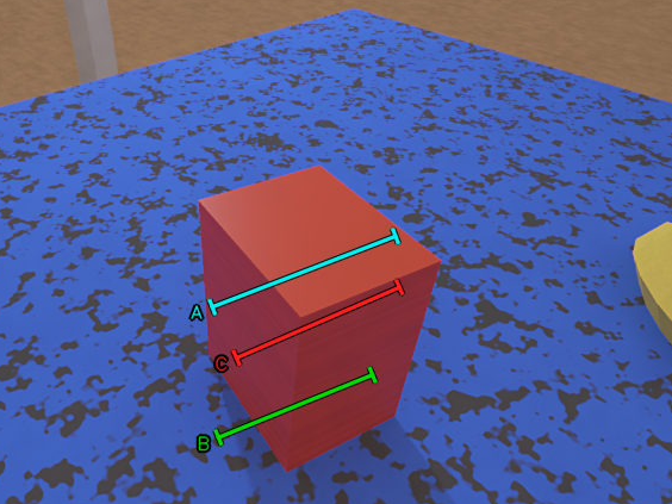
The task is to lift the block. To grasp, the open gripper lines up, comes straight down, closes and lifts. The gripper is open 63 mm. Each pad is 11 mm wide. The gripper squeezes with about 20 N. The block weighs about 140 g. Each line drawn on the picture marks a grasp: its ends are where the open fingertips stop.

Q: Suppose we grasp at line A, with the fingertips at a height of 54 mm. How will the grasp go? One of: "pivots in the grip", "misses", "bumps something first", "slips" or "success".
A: success
